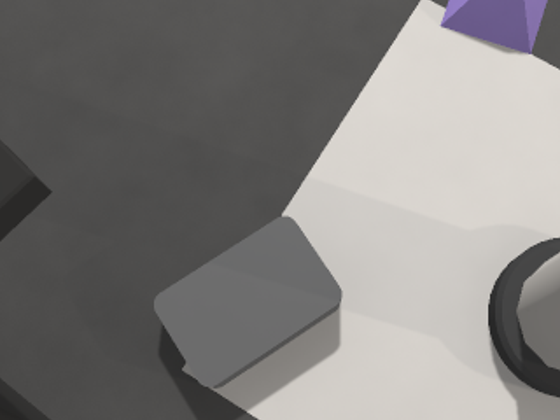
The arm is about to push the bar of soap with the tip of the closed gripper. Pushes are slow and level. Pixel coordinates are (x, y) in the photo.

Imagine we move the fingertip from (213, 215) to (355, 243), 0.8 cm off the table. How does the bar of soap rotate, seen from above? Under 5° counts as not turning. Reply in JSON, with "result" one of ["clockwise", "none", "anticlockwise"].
{"result": "clockwise"}
